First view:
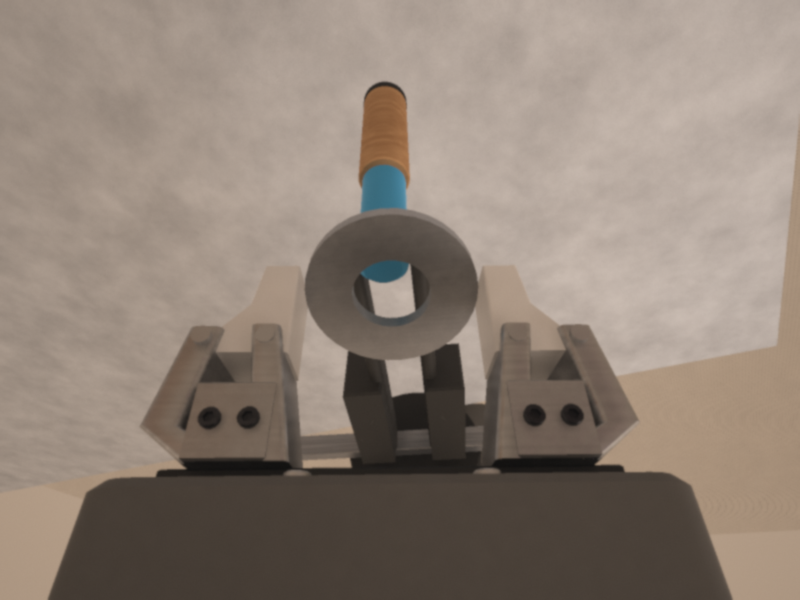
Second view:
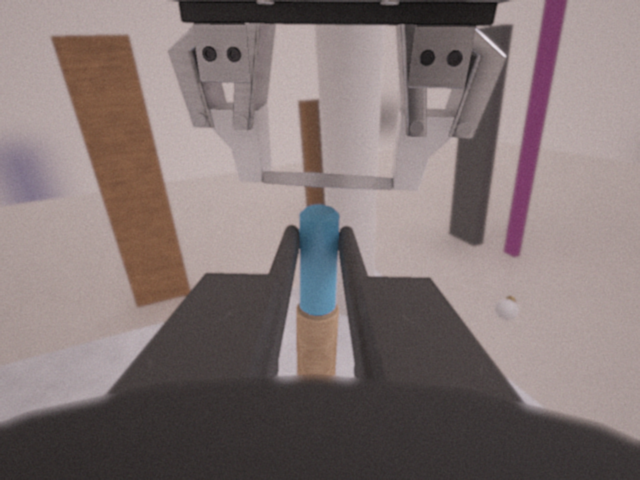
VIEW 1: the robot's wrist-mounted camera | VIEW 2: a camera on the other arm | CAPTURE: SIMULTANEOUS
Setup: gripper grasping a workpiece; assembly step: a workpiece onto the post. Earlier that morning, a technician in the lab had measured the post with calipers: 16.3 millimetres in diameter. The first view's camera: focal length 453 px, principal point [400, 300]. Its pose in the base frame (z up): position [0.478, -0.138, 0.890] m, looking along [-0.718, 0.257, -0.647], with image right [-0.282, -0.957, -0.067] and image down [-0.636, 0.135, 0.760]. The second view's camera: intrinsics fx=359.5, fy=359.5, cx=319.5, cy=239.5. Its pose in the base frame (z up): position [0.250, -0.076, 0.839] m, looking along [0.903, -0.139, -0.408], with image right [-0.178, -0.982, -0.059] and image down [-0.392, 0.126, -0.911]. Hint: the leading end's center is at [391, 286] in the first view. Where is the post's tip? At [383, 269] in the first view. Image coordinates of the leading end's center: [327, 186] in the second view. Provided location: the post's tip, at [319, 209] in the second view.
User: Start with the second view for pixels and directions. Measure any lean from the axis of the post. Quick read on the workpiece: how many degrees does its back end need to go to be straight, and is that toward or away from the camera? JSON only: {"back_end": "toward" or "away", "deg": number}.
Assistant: {"back_end": "toward", "deg": 16}
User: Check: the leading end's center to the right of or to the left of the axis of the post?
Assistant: right
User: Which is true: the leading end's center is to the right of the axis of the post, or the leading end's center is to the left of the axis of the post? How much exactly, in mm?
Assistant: right, 2.9 mm
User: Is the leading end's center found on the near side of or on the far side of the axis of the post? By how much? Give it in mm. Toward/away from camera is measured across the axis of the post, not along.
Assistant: far side, 1.8 mm
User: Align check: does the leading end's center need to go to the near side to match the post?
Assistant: yes
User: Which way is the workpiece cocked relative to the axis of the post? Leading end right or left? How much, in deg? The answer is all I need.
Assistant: left, 2°
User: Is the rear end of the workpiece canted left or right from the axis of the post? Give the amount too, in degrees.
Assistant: right, 2°
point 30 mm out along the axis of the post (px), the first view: [381, 350]
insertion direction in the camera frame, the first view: [-0.01, -0.76, 0.64]
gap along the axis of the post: 8.9 mm
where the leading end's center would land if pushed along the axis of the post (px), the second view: [326, 208]
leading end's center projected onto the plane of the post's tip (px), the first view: [391, 265]
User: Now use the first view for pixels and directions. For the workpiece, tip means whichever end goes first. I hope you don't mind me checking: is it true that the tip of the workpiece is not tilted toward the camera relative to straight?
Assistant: Yes
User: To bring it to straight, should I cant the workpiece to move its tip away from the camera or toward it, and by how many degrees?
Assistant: Tip toward the camera, 16°
